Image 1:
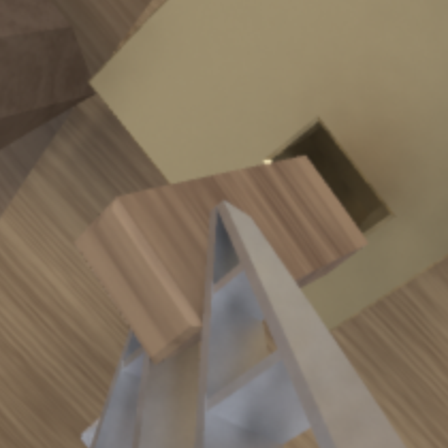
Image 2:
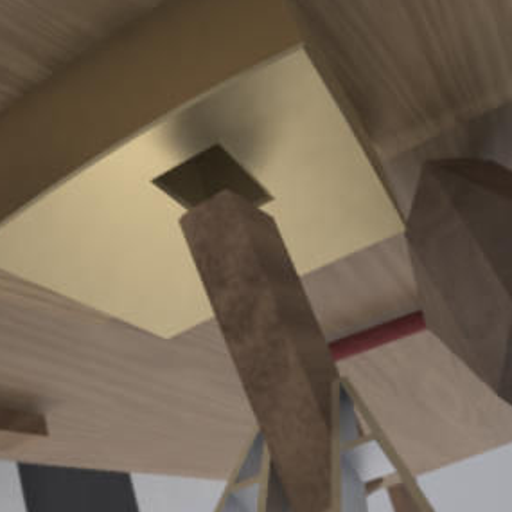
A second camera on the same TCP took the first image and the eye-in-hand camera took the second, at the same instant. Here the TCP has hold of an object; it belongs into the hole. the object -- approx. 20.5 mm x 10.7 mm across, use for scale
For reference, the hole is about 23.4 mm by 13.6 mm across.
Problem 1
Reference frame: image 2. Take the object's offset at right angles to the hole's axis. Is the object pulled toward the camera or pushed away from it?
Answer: pulled
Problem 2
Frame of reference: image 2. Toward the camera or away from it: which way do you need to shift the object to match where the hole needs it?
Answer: Away
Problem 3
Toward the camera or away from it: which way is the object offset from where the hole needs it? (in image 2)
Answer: Toward
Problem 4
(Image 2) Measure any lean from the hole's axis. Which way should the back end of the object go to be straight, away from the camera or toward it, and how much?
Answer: Toward the camera, 9 degrees.
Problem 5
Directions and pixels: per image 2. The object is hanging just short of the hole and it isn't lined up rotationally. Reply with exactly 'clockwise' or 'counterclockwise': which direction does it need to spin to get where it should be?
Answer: clockwise
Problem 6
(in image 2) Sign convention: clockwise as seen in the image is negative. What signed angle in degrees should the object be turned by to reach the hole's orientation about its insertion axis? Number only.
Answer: -2
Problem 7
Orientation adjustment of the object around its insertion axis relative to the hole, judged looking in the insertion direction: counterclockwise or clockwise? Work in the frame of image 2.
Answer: clockwise
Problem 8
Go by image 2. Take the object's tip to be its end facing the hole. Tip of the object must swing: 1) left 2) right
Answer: 2
